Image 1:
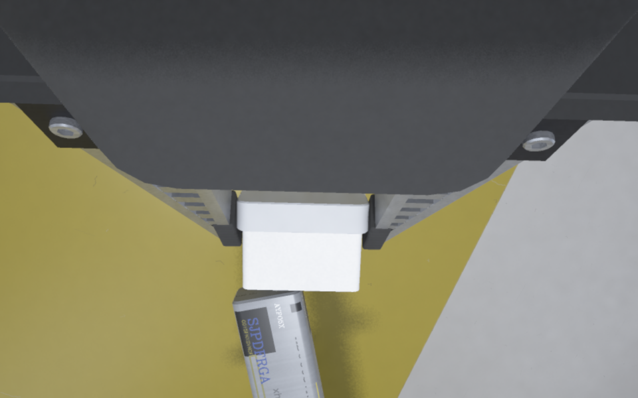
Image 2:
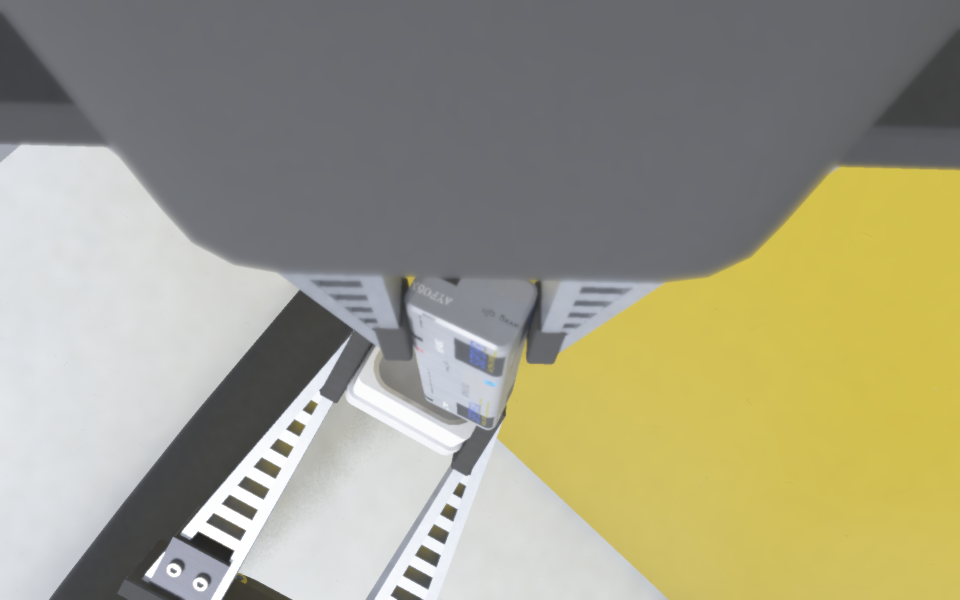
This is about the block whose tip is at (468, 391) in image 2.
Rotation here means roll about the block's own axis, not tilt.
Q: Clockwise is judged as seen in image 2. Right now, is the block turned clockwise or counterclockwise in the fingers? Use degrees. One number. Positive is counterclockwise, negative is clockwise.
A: -25

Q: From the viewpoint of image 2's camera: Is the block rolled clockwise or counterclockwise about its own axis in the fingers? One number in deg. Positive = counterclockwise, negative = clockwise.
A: -25
